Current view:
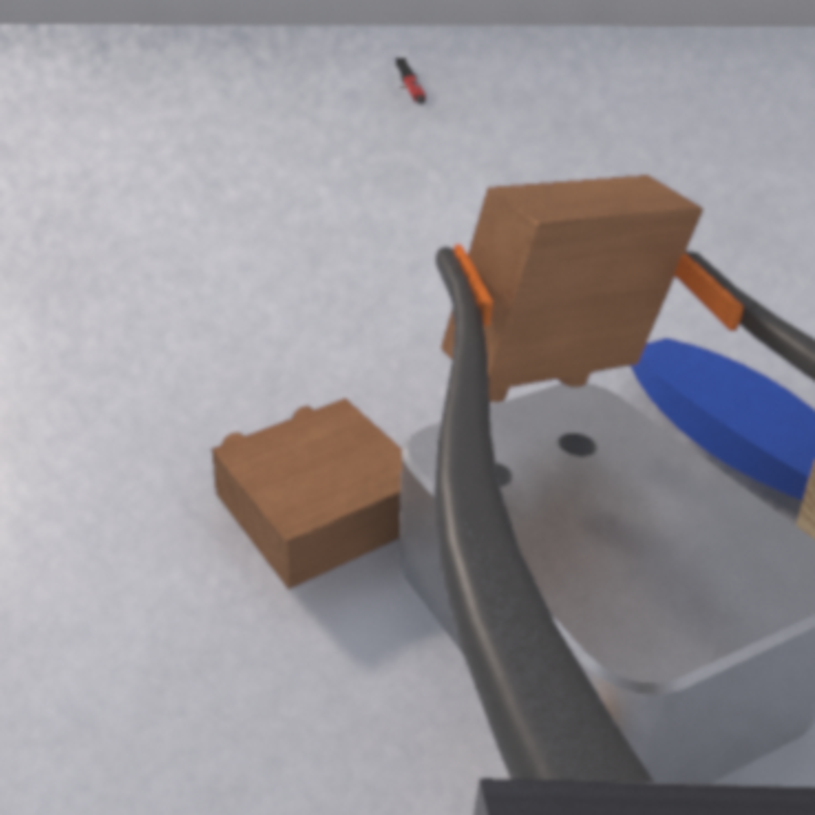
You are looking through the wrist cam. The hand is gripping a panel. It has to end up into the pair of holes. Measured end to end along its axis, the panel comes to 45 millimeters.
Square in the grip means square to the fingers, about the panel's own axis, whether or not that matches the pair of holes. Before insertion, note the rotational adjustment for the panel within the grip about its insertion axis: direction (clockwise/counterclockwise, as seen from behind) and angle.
Clockwise, 24°
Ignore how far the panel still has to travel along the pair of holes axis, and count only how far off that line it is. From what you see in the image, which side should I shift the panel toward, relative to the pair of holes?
The right
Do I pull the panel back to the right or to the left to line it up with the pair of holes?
right
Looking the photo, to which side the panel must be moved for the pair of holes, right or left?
Right
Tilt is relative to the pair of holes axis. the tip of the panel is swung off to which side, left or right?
left
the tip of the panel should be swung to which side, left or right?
right
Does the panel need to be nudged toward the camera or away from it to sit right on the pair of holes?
Toward it
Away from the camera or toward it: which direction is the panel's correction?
Toward the camera.
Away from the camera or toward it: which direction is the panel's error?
Away from the camera.
